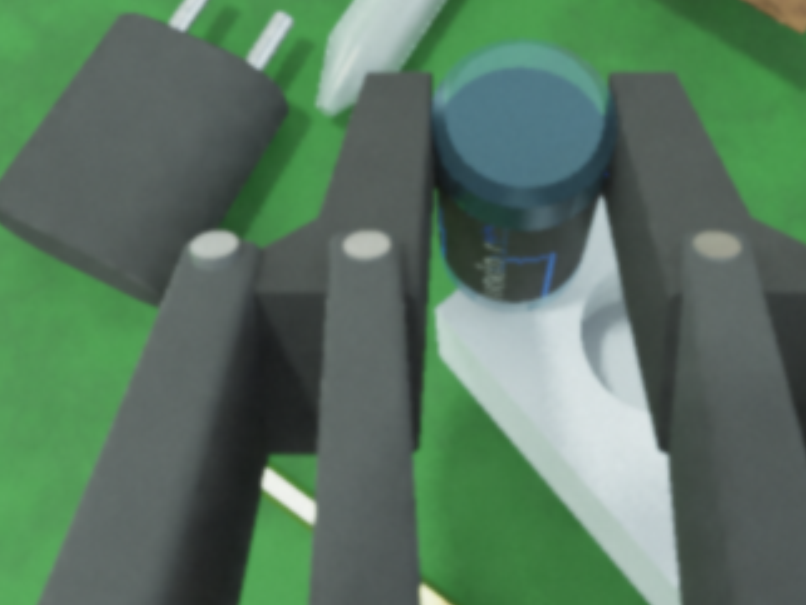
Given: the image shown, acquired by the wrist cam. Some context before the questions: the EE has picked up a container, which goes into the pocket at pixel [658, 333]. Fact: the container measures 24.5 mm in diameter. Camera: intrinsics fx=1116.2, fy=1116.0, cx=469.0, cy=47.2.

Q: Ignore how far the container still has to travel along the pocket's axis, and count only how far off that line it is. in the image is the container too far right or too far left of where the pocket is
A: too far left
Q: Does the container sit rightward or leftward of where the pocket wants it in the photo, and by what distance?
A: Leftward, 27.4 mm
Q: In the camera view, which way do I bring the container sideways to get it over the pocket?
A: To the right
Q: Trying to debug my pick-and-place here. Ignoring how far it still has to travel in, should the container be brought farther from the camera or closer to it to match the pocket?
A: Closer
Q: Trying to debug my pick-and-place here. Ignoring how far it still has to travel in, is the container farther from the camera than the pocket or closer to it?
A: Farther
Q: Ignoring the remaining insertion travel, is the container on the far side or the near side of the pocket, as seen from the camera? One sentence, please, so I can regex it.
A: It is on the far side.
